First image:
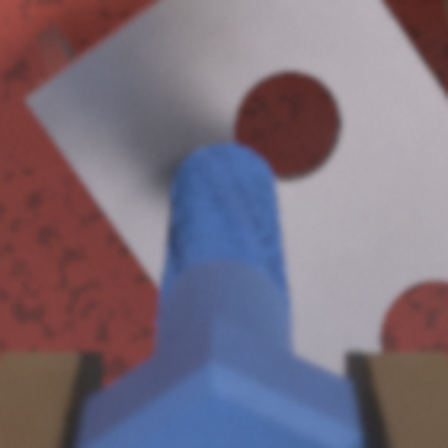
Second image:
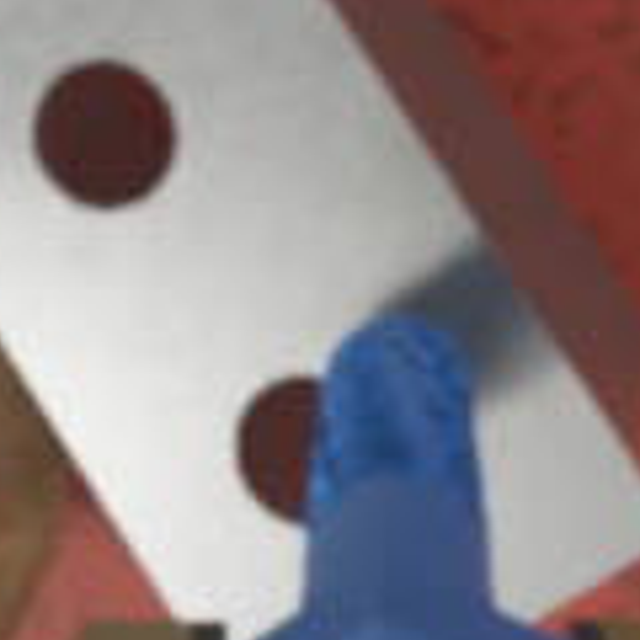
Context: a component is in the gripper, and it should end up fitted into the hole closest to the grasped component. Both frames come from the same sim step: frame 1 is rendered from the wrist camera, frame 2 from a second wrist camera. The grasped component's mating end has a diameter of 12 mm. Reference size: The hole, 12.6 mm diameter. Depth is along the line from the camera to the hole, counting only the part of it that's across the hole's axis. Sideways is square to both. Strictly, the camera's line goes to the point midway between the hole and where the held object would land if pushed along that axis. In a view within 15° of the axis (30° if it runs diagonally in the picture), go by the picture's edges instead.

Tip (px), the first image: [224, 194]
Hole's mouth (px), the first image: [288, 126]
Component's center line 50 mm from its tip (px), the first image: [224, 402]
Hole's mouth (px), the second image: [307, 451]
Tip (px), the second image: [397, 387]
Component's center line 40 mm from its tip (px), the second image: [397, 600]
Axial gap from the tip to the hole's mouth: 3 mm
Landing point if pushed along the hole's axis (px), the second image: [403, 377]
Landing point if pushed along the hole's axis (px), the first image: [220, 187]
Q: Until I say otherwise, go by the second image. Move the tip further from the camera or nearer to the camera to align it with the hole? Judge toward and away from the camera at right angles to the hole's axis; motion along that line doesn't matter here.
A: Further
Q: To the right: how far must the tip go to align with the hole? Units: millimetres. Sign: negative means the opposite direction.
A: -3
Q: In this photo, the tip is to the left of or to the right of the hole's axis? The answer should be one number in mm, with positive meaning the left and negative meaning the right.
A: -3
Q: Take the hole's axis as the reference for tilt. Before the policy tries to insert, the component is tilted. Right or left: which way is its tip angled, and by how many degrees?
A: Left, 8.8 degrees
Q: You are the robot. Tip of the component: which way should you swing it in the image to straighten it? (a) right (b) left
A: a
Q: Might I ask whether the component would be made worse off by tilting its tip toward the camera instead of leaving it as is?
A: No
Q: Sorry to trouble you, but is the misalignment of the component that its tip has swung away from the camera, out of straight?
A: Yes
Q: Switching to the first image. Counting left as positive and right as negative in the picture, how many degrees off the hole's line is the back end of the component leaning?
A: 10.5°
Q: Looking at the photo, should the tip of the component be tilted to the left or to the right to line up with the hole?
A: To the left.
